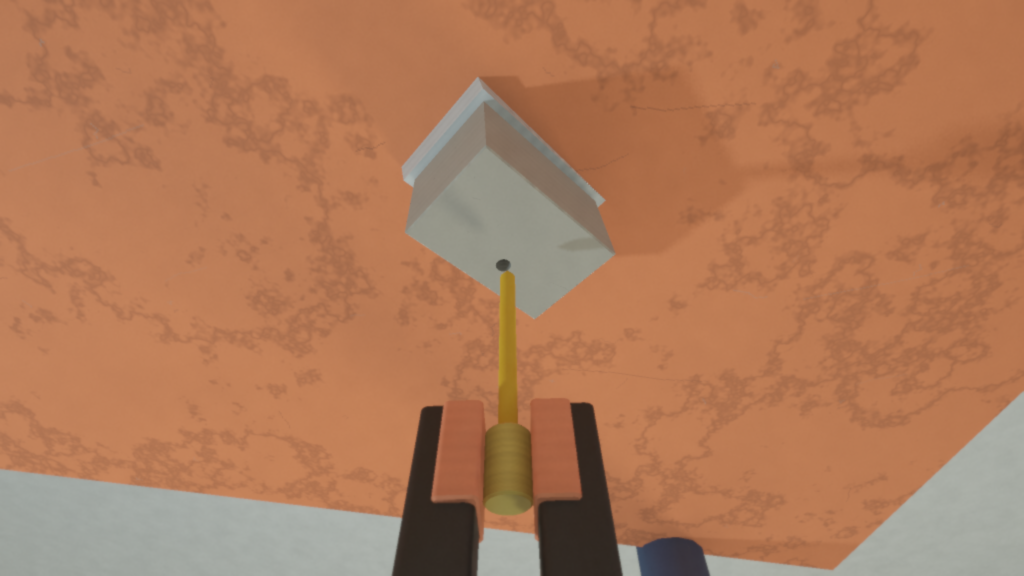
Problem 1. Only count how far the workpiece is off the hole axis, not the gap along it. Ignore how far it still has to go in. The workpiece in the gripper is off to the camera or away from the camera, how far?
To the camera, 4.5 mm.

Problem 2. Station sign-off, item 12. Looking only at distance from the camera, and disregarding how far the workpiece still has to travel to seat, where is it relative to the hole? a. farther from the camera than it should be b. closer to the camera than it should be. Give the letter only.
b

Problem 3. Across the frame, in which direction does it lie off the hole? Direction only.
right

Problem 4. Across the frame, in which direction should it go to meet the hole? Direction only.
left

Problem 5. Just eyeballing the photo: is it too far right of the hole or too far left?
It's too far right.

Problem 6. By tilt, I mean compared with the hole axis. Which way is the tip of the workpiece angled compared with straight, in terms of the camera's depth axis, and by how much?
Toward the camera, 2°

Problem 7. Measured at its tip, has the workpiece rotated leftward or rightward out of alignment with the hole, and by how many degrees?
Rightward, 3°
